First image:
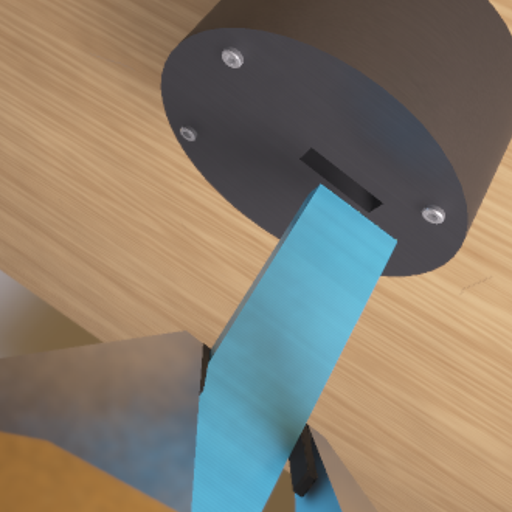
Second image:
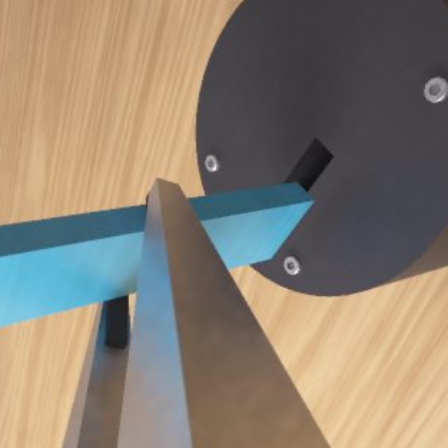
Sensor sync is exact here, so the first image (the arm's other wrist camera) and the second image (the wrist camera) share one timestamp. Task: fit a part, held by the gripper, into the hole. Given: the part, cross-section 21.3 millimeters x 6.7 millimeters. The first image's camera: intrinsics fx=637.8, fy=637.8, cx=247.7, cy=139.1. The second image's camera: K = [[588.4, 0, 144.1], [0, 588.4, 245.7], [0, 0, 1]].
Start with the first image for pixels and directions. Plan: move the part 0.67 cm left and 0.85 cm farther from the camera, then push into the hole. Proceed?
Yes. It's already straight, so go ahead.
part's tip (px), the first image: [352, 216]
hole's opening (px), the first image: [340, 180]
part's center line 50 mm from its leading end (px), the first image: [238, 418]
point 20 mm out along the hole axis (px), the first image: [301, 242]
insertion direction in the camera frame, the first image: [0.53, -0.68, 0.51]
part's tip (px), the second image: [284, 221]
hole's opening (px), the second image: [301, 178]
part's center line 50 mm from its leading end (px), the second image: [122, 254]
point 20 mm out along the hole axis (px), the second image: [249, 183]
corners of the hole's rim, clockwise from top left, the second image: [315, 136], [334, 156], [288, 217], [272, 198]
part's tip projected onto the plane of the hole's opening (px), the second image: [313, 216]
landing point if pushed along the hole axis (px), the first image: [374, 179]
